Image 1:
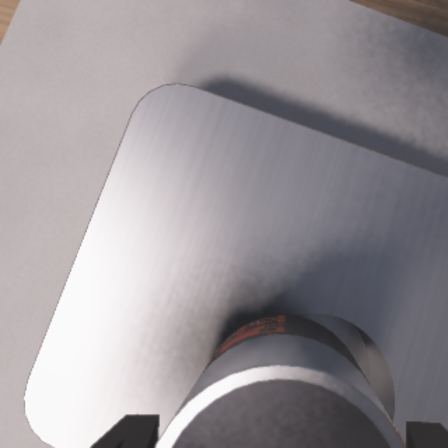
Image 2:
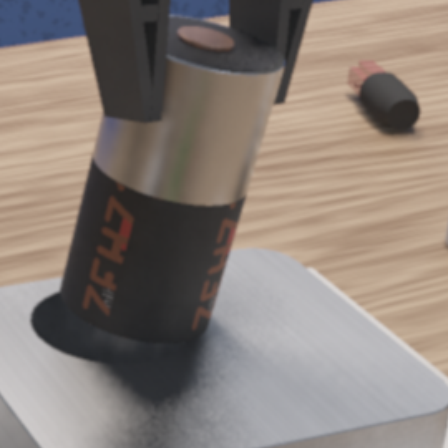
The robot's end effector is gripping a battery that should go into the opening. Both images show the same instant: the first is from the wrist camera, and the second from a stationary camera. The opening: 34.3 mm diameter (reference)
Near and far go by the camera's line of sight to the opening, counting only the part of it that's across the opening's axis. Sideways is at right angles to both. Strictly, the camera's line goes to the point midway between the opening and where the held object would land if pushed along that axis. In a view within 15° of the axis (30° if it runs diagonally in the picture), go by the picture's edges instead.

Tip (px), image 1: (282, 402)
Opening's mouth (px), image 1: (312, 401)
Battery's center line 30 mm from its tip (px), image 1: (282, 444)
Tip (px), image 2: (133, 305)
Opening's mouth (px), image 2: (109, 323)
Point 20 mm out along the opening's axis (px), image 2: (116, 240)
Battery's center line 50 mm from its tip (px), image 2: (191, 92)
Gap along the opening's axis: 0.002 m
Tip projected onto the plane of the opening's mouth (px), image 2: (133, 315)
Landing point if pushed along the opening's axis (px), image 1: (281, 398)
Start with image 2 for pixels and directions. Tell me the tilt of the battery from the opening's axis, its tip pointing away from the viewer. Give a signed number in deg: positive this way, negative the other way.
-2
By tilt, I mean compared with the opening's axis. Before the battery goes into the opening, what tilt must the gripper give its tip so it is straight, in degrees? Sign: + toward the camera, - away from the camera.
-2°
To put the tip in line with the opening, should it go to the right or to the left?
Left
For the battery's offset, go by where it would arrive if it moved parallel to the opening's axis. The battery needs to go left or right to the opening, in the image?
Left
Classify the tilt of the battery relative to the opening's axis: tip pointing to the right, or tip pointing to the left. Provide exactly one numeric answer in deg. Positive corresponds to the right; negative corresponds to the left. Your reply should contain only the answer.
-9
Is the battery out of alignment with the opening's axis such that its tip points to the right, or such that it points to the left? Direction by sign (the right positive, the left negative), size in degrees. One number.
-9
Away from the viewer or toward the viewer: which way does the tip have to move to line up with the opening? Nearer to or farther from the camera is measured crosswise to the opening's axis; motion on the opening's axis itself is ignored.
Toward
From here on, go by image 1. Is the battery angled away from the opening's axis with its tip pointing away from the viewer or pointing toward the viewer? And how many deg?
Away, 8 degrees
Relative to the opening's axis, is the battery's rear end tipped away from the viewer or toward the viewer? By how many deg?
Toward, 8 degrees
